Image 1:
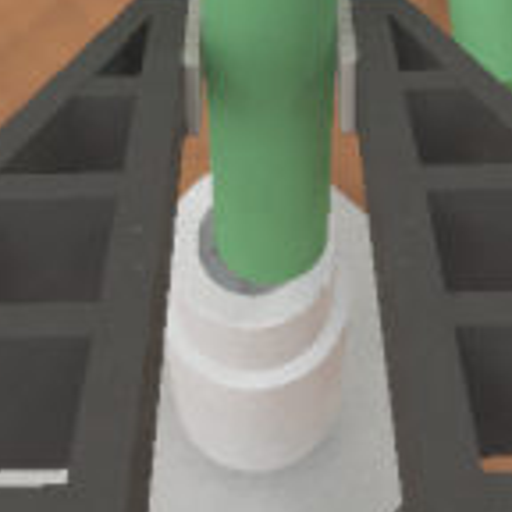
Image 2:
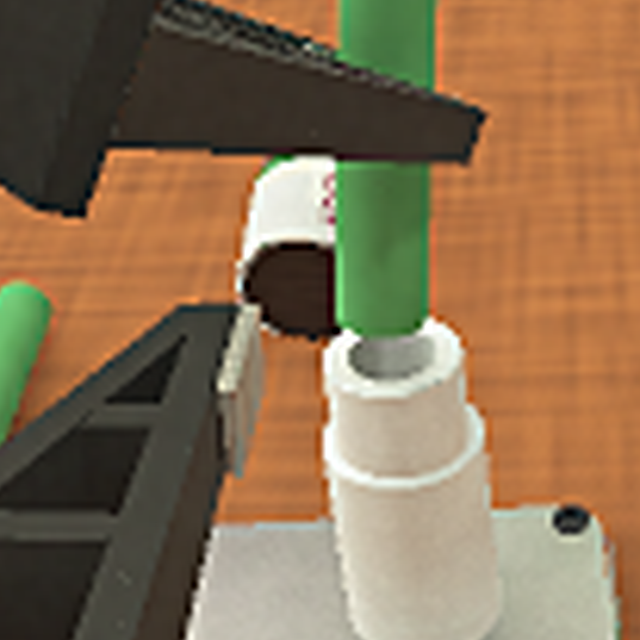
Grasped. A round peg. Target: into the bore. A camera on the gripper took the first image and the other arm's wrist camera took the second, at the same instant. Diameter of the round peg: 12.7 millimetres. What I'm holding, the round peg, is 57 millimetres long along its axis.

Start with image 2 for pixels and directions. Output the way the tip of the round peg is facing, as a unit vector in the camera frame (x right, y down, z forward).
[-0.05, 0.94, 0.33]
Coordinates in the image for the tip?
(381, 316)
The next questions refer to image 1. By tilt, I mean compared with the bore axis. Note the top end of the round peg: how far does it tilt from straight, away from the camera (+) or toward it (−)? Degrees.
9°
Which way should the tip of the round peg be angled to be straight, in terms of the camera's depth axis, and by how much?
Away from the camera, 9°
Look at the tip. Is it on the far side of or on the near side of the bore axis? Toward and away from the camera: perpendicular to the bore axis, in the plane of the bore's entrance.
near side
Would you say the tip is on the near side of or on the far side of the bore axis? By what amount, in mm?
near side, 2.8 mm
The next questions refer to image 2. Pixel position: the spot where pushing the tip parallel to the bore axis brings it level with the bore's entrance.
(388, 368)
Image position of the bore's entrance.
(392, 353)
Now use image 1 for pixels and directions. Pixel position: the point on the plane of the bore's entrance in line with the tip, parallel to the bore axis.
(272, 262)
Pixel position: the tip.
(271, 230)
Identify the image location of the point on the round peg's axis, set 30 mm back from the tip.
(270, 62)
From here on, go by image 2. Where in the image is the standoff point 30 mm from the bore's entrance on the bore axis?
(369, 174)
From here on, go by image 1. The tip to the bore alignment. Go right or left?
left
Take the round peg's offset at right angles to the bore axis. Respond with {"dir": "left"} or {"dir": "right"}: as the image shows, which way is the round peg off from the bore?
{"dir": "right"}
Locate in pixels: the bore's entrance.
(252, 240)
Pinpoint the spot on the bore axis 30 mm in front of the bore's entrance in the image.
(247, 122)
